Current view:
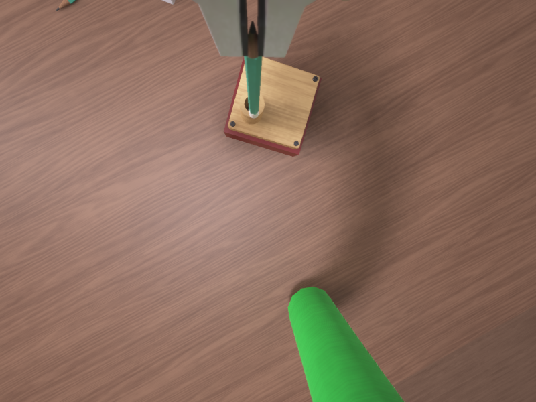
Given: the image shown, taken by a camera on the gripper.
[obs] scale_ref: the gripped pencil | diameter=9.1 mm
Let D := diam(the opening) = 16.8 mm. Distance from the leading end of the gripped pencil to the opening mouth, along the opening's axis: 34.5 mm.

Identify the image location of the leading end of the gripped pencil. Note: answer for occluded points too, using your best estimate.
[253, 113]
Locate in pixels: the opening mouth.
[252, 103]
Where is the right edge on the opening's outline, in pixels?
[259, 104]
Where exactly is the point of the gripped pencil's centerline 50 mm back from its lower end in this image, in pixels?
[253, 98]
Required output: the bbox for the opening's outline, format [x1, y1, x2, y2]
[244, 95, 259, 111]
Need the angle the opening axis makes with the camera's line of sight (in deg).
15°
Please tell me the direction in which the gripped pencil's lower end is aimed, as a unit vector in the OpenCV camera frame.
[-0.05, -0.12, 0.99]
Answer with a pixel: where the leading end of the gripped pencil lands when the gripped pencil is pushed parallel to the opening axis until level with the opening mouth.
[253, 120]
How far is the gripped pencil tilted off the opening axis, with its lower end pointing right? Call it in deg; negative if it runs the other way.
+2
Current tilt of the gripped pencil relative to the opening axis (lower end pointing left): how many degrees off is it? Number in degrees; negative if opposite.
-2
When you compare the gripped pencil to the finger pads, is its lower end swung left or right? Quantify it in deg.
0°
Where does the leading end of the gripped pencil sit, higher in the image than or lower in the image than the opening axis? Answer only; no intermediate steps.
lower
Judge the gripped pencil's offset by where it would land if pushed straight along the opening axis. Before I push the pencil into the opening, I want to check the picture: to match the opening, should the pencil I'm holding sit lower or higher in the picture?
higher
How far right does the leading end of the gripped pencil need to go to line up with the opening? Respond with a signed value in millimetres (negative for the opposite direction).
-1.1
